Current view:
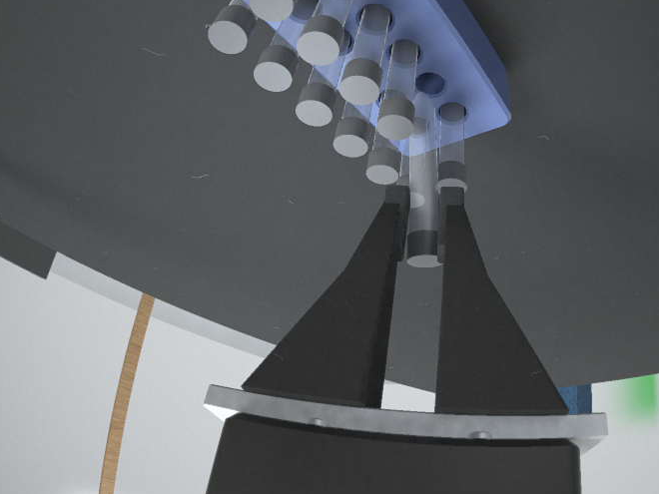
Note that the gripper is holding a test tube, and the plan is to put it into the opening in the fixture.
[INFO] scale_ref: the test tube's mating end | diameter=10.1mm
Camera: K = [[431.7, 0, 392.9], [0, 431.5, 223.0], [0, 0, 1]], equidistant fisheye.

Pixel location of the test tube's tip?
x=421, y=93
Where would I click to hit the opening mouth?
x=430, y=85
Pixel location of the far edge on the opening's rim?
x=429, y=96
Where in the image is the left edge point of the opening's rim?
x=415, y=84
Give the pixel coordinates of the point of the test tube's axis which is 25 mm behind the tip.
x=422, y=143
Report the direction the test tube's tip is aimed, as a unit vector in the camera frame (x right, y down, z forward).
[0.01, -0.91, 0.42]
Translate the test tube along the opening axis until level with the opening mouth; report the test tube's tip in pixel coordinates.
x=421, y=85
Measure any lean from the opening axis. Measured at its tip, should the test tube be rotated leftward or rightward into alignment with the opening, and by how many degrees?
Rightward, 5°
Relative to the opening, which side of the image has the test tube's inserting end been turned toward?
Left
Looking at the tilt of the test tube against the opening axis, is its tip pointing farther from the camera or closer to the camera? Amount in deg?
5° closer
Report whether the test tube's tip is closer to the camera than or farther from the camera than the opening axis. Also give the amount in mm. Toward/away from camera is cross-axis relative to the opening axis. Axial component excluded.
0.2 mm farther
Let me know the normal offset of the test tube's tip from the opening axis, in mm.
3.3
